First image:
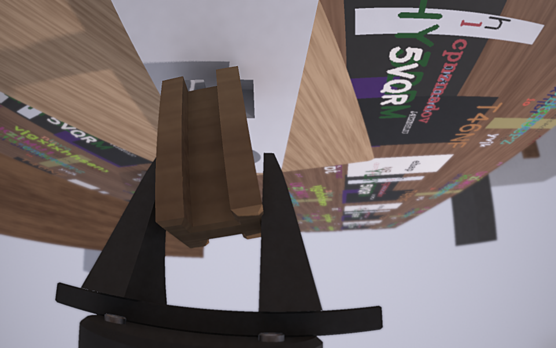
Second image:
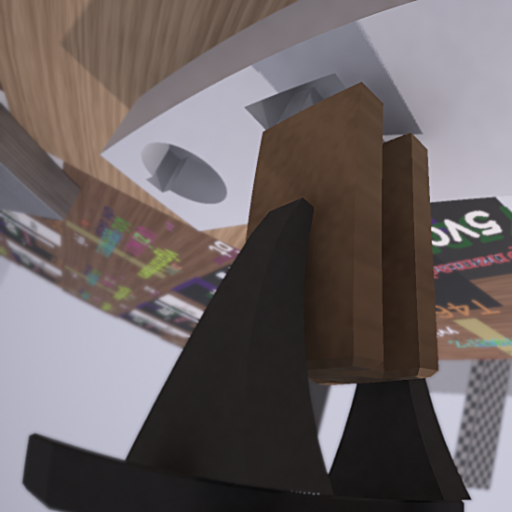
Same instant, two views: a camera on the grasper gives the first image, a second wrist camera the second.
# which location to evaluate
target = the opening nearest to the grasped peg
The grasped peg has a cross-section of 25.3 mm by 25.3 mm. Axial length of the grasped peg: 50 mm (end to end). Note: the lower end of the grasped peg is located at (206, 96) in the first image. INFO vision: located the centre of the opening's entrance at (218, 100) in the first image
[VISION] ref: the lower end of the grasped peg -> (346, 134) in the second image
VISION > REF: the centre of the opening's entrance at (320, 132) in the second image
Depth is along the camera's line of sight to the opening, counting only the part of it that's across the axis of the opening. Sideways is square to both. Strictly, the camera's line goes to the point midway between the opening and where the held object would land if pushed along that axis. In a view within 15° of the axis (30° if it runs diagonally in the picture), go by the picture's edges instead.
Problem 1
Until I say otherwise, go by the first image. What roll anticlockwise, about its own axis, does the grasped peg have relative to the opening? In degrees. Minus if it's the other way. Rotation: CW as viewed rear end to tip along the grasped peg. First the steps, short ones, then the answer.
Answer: Across its tip, its midline runs from (176, 102) to (237, 91)
Matched to the opening, that would run from (175, 102) to (238, 91)
So it's rolled about 2° anticlockwise
Answer: 2

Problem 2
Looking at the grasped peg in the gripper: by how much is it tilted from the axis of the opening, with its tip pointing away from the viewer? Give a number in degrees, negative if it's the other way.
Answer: 13

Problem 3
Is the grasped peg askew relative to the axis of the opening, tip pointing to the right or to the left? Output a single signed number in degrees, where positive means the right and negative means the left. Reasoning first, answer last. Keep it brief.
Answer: Tip at (206, 96)
30 mm back along its center line: (211, 168)
If it were straight, that would be at (196, 177)
The difference has a component of 14.5 px to the right
At about 3.23 px/mm, that's 14.5 / 3.23 = 4.5 mm
Its rear end leans asin(4.5 / 30) = 9° that way, so its tip points to the left
Answer: -9

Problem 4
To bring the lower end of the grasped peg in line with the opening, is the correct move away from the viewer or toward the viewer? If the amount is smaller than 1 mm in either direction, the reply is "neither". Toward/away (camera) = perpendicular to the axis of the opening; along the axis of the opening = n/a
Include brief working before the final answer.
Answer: The first image: tip at (206, 96), opening at (218, 100)
The second image: tip at (346, 134), opening at (320, 132)
Let g be the gap along the axis, d the offset away from the first image's camera, and s the offset to the right in the first image
s ≈ -4.8 mm
In the first image it looks -1.0 mm out along the axis: 0.85 g + 0.53 d + 0.01 s = -1.0
In the second image it looks 5.3 mm across the axis (right is positive): -0.76 d + 0.65 s = 5.3
Solving: g = 5.8 mm, d = -11.1 mm
Answer: Away

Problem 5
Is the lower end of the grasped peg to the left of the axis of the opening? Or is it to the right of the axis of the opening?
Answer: Left

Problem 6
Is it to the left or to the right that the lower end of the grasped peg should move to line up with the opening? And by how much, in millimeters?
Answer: Right, 4.8 mm
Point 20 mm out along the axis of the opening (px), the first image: (213, 145)
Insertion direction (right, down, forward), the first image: [0.01, -0.95, 0.30]
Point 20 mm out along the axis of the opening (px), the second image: (289, 200)
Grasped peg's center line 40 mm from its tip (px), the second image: (339, 321)
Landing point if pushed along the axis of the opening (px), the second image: (355, 116)
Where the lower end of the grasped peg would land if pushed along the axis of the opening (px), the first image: (208, 83)

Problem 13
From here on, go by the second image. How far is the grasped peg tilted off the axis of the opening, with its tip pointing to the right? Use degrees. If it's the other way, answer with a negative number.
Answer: -16

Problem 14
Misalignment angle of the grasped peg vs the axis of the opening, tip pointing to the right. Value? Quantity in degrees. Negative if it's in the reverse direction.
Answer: -16
